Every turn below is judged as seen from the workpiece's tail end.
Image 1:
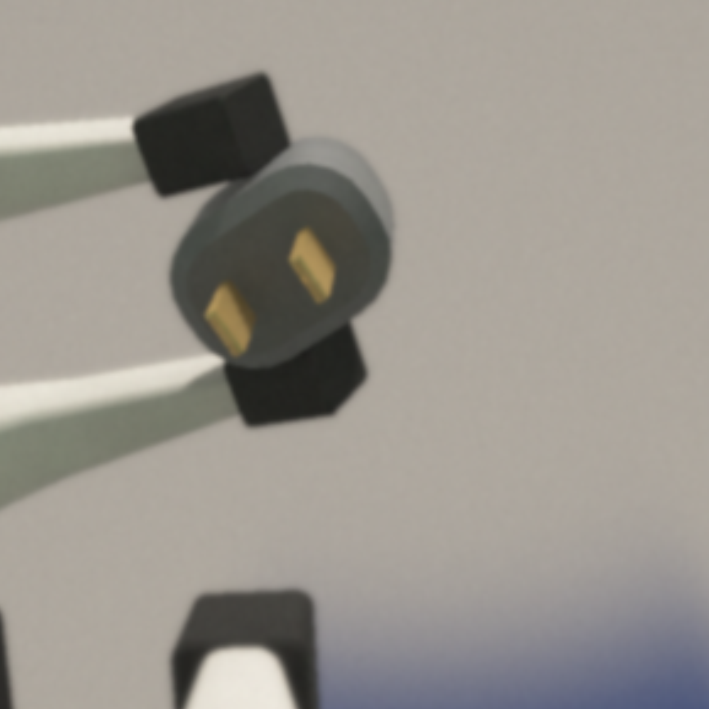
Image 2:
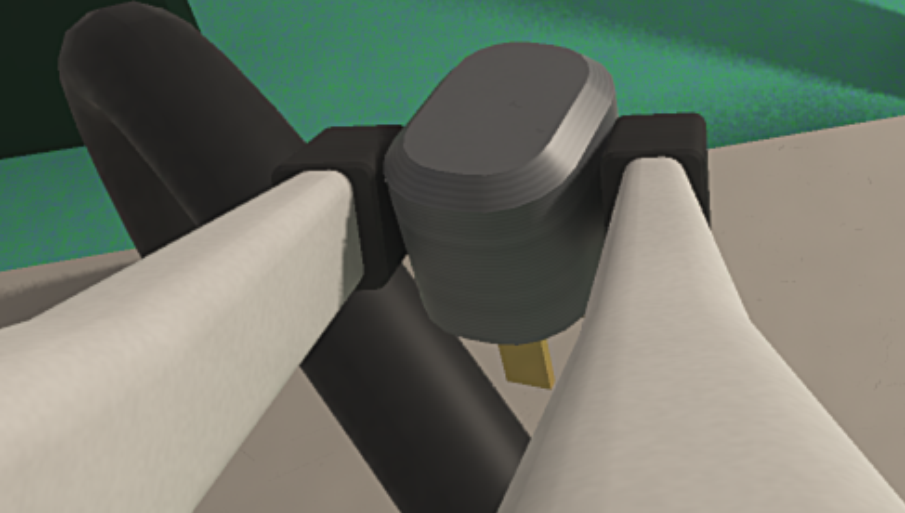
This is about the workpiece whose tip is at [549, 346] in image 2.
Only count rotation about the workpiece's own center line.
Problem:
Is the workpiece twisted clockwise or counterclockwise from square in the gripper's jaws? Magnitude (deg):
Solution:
15 deg clockwise

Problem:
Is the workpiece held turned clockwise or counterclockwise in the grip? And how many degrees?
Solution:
15 deg clockwise
